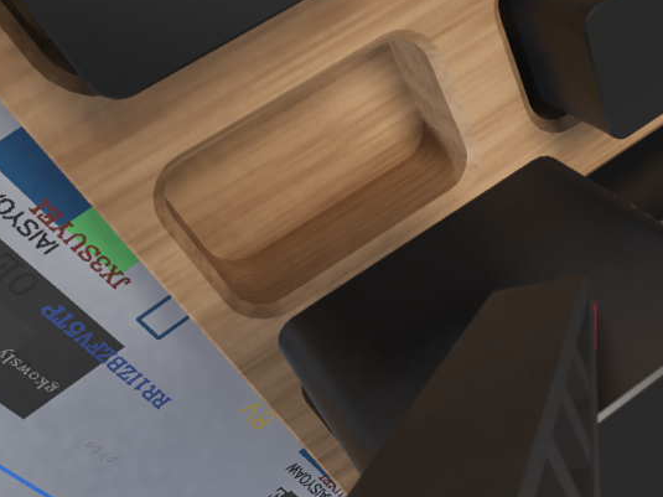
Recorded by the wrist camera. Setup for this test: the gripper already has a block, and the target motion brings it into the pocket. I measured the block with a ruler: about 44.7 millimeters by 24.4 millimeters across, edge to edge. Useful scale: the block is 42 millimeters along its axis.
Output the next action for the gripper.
It's lined up and straight, so slide it straight in.
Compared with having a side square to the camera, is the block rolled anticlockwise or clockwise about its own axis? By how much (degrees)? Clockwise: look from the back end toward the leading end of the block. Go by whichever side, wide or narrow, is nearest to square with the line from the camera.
14.1° clockwise
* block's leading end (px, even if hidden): (450, 300)
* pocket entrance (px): (334, 181)
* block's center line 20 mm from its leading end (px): (524, 374)
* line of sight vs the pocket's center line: 28.0°
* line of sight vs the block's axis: 39.3°
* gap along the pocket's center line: 43.2 mm
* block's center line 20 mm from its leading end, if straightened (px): (524, 374)
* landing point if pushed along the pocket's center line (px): (338, 191)
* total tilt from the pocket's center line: 0.1°
